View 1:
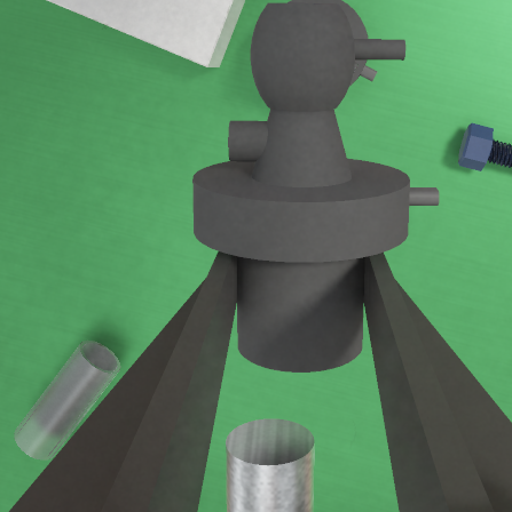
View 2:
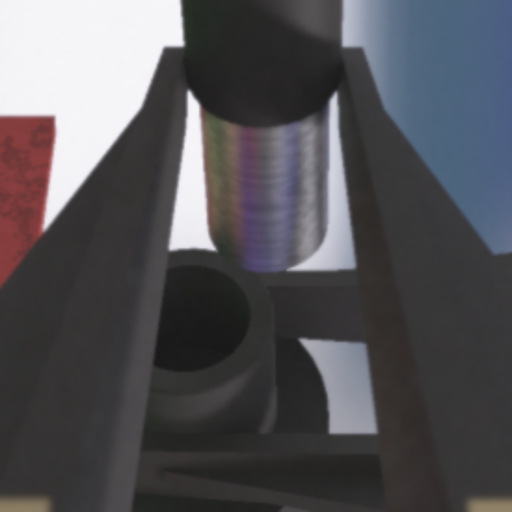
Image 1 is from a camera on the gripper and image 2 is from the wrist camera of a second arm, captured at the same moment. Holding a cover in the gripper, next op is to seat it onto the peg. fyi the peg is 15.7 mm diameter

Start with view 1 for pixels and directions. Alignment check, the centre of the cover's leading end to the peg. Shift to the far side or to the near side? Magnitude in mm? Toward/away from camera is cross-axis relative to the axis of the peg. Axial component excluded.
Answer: near side, 10.6 mm
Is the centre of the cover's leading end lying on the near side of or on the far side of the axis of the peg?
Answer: far side
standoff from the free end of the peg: 13.4 mm
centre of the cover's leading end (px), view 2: (187, 316)
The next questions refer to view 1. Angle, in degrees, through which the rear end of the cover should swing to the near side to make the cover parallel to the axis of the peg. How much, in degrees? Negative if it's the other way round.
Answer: 0
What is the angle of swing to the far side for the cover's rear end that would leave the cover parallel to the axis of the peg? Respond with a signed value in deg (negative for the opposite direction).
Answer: 0
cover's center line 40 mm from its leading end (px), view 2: (201, 476)
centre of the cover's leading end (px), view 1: (300, 345)
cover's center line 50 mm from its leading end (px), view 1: (302, 78)
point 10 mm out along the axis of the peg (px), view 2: (268, 271)
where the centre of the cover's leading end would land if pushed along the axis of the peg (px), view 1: (299, 411)
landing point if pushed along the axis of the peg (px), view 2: (181, 252)
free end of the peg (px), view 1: (270, 440)
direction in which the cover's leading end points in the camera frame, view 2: [-0.01, -0.78, -0.63]
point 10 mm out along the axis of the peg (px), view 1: (270, 388)
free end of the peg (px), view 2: (267, 222)
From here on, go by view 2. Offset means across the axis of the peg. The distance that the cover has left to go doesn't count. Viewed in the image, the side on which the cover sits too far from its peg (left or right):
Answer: Left
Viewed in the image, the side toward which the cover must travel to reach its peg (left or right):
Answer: Right
